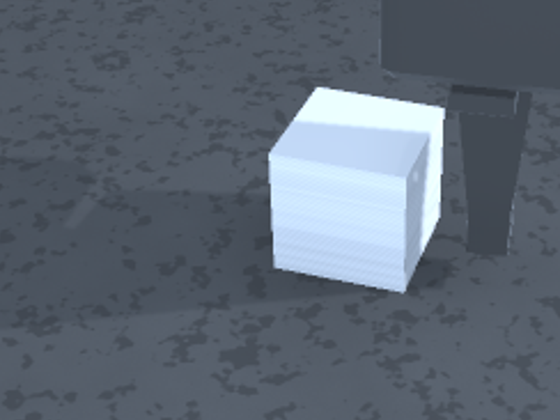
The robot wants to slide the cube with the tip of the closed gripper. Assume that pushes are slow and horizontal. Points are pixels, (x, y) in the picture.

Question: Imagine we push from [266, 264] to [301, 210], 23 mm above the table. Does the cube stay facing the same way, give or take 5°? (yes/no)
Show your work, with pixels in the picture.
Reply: In the picture, it goes mostly up.
The center of mass is at [359, 187].
The push's line passes left of the center of mass.
Pushing up, left of the center of mass, turns it clockwise.
Answer: no
